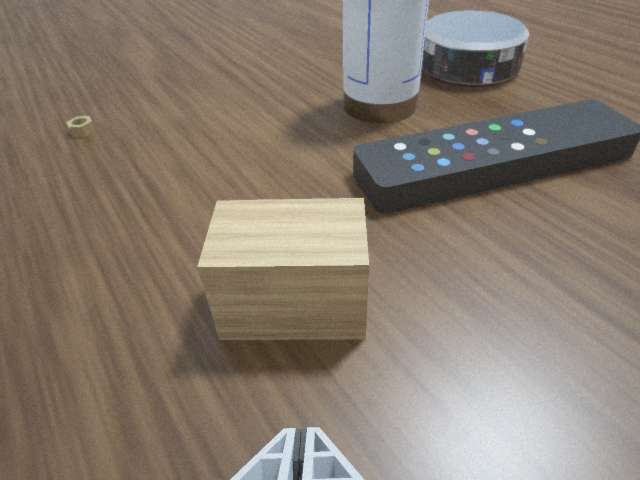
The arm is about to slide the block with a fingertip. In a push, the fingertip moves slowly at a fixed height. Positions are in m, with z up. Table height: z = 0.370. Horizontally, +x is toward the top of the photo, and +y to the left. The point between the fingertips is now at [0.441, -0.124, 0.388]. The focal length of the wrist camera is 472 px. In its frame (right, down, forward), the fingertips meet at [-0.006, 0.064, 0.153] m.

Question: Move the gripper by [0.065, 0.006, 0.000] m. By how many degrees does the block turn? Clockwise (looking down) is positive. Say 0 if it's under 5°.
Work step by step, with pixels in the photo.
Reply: The push goes from [301, 438] to [293, 288].
In the photo, it goes mostly up.
The center of mass is at [291, 269]. Projected to the push's height, it's at [291, 276].
The push's line passes through the center of mass.
Pushing up, through the center of mass, slides it with almost no turn.
Answer: 0

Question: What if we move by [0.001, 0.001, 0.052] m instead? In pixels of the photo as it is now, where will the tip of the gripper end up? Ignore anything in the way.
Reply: [283, 340]
